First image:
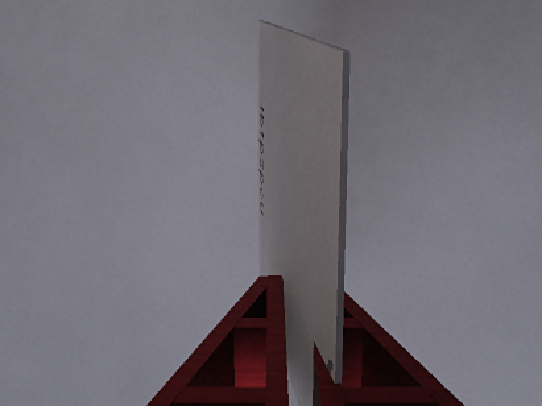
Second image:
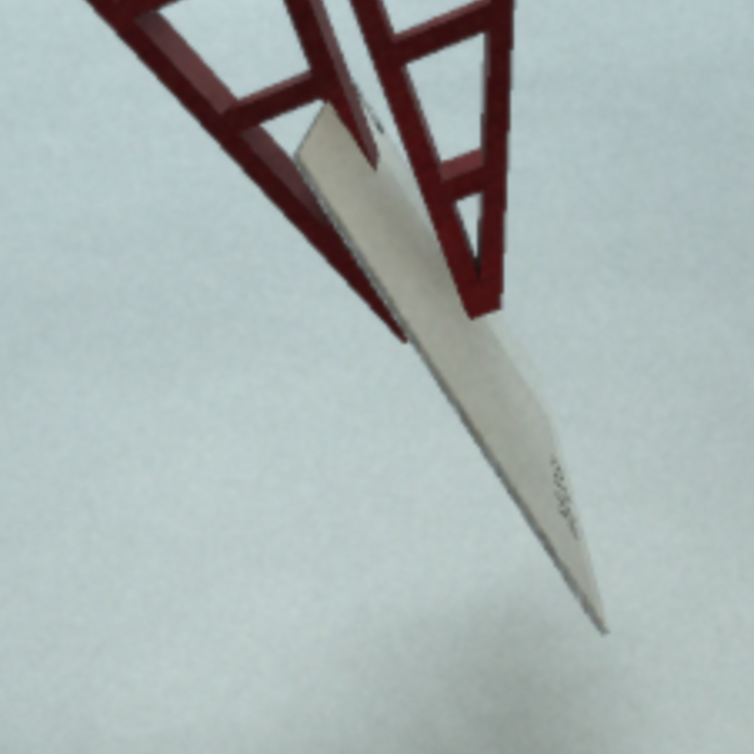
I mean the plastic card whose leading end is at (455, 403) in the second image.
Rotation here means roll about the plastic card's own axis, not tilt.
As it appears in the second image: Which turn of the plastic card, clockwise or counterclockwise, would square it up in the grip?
Clockwise
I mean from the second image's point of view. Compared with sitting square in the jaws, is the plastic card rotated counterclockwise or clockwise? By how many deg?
Counterclockwise, 12 degrees
